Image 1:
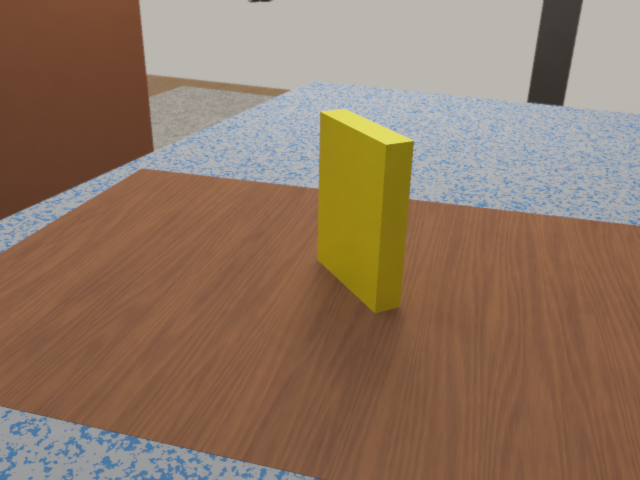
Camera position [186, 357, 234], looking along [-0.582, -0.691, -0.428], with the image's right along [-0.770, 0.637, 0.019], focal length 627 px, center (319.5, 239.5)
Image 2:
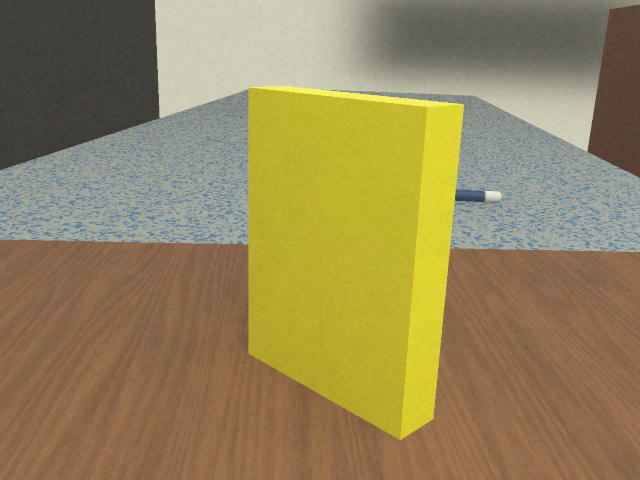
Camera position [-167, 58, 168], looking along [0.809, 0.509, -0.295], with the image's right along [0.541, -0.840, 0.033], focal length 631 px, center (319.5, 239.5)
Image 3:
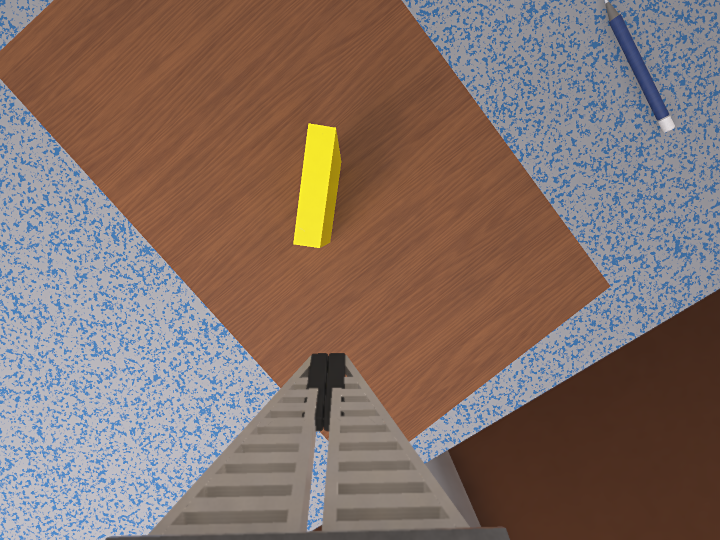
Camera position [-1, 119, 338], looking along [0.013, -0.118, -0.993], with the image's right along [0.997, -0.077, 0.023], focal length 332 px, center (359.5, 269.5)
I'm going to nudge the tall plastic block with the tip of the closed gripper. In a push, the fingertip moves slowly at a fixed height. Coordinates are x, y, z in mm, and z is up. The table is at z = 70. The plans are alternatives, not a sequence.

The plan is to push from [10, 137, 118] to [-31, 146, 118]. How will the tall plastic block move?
It starts to tip over.

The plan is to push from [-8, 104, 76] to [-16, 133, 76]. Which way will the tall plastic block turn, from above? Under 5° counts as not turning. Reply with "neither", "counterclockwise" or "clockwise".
clockwise

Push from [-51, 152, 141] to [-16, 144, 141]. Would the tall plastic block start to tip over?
Yes
